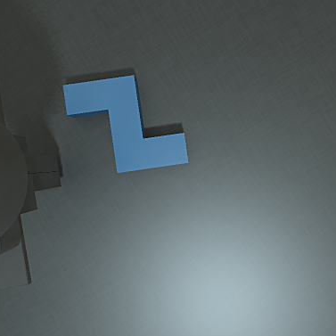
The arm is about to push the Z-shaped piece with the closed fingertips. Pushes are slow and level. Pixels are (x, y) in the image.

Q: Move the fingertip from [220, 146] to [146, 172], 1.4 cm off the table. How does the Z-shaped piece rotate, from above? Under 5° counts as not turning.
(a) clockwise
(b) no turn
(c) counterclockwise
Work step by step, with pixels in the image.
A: In the image, it goes mostly left.
The center of mass is at [127, 125].
The push's line passes below the center of mass.
Pushing left, below the center of mass, turns it clockwise.
Answer: a
